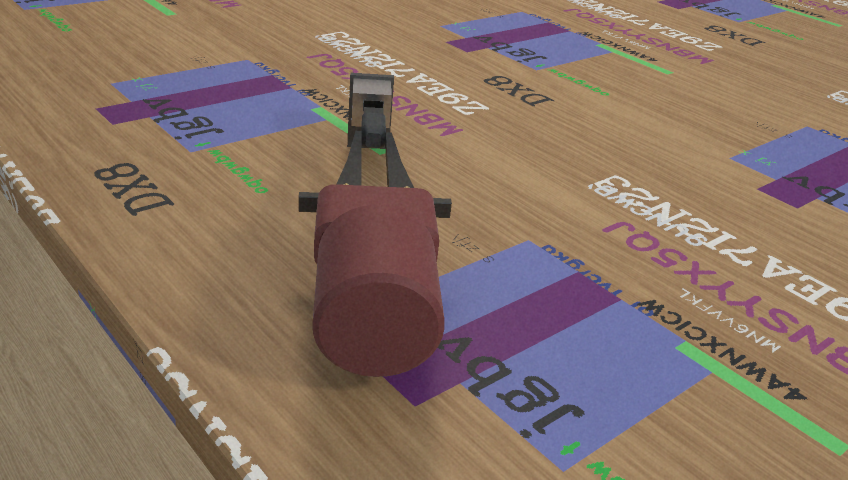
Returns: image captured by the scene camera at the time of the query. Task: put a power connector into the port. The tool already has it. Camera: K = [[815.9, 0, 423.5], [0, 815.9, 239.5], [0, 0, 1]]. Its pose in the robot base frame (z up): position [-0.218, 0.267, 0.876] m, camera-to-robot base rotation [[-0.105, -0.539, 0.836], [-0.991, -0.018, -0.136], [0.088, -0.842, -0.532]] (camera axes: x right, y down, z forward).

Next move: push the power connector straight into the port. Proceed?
Yes. It's lined up and straight, so slide it straight in.
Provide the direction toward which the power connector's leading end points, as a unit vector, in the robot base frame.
[1.00, -0.05, 0.00]
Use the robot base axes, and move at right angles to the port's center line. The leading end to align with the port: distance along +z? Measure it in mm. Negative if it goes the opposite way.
-0.1
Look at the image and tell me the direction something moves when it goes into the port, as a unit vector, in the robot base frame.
[1.00, -0.05, 0.00]
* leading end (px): (373, 115)
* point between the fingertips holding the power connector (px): (373, 136)
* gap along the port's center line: 11.3 mm
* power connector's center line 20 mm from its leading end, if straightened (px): (373, 127)
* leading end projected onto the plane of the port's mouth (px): (373, 108)
